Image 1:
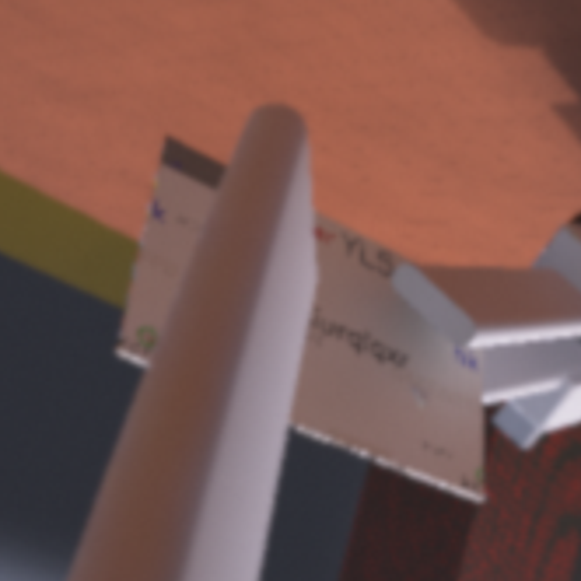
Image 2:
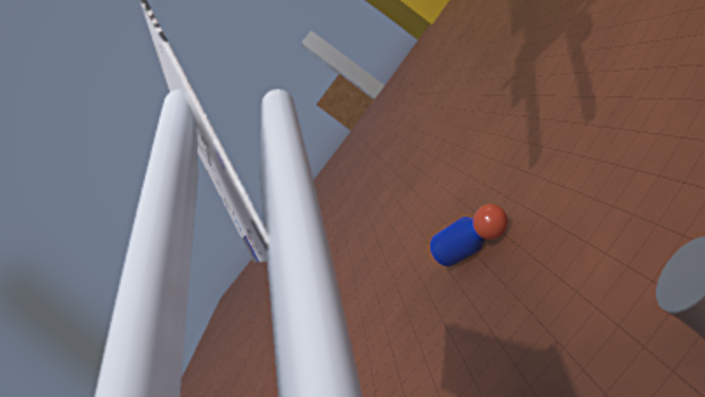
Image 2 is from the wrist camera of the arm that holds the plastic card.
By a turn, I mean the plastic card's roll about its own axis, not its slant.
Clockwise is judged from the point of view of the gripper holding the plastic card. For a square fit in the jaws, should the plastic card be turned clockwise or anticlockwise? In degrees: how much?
27 deg clockwise
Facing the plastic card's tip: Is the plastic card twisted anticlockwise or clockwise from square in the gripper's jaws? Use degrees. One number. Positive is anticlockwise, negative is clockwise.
-27
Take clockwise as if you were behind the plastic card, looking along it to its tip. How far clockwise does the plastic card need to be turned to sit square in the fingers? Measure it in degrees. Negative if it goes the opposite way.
27
